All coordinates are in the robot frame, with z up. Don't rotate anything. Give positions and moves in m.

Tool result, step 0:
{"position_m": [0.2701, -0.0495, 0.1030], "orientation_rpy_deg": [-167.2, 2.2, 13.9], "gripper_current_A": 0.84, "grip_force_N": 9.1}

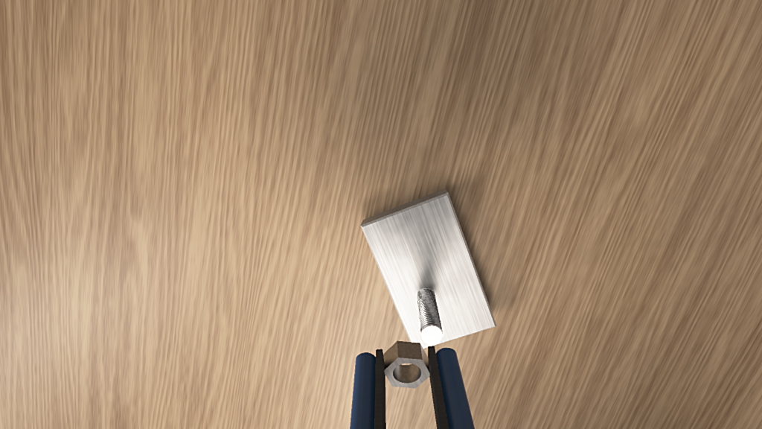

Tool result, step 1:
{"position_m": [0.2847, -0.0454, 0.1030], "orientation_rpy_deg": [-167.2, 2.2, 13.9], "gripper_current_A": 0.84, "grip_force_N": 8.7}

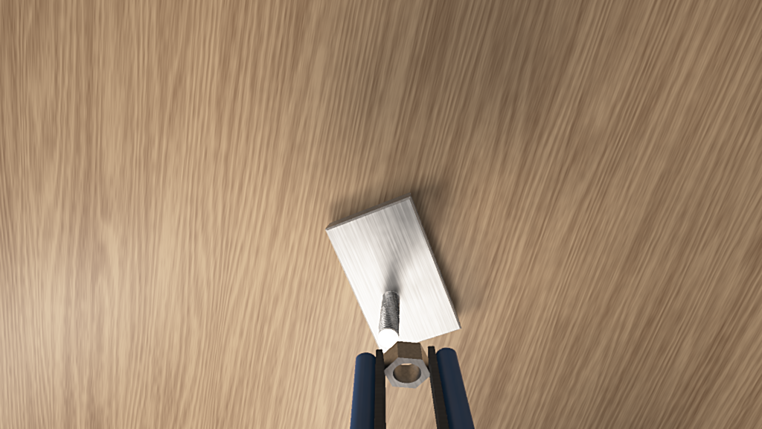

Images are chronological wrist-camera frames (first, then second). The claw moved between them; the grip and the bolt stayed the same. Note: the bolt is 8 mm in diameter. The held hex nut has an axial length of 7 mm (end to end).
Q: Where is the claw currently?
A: [0.2847, -0.0454, 0.1030]

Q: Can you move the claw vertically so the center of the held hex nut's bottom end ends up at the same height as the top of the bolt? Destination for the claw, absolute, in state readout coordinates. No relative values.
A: [0.2847, -0.0454, 0.0942]

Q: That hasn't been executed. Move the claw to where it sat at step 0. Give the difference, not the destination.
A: [-0.0146, -0.0041, 0.0000]
